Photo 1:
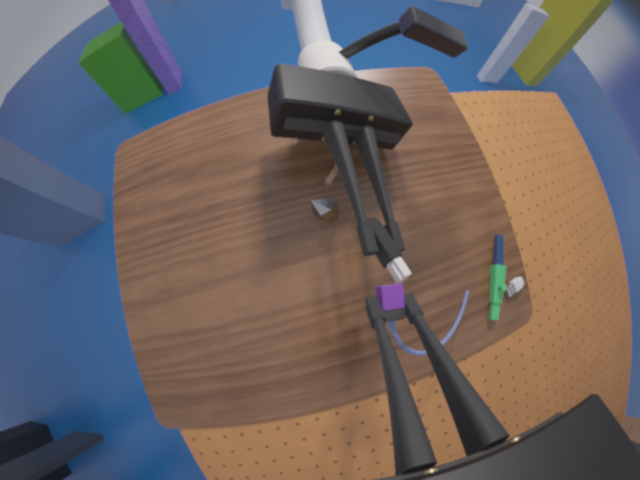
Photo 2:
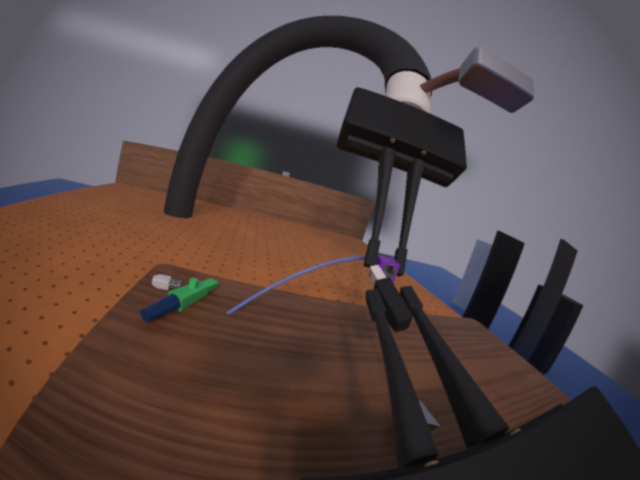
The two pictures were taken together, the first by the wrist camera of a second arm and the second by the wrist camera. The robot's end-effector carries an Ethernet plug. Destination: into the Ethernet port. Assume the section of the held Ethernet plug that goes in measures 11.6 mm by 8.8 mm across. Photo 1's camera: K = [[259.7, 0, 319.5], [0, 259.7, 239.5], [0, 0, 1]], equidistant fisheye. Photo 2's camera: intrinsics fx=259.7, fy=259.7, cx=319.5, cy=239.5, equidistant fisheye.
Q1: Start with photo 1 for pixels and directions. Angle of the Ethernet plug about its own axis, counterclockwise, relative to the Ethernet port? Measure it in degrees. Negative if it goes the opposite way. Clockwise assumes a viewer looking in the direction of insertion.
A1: 17
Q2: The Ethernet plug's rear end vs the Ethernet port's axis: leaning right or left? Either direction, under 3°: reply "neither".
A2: Left
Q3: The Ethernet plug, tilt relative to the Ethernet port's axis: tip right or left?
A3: Right
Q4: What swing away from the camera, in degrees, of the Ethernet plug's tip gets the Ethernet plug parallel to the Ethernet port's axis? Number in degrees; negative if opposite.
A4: 12
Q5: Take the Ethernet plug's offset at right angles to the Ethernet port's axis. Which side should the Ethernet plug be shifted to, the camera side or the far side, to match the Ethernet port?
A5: The camera side, 5.1 mm.
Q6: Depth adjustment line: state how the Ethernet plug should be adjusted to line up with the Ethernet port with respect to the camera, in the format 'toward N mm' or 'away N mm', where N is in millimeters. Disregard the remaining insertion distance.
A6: toward 5.1 mm
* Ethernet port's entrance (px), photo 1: (388, 285)
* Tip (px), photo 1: (404, 279)
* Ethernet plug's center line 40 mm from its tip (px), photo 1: (375, 235)
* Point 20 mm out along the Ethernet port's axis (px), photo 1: (385, 256)
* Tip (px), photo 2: (373, 271)
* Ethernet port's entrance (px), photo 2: (387, 272)
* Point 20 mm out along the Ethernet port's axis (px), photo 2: (394, 282)
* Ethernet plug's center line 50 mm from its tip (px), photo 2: (402, 322)
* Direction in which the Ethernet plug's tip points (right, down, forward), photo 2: [-0.24, -0.58, 0.78]
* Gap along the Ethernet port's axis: 3.0 mm
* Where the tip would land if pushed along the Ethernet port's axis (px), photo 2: (372, 269)
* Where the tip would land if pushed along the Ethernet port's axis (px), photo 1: (404, 283)
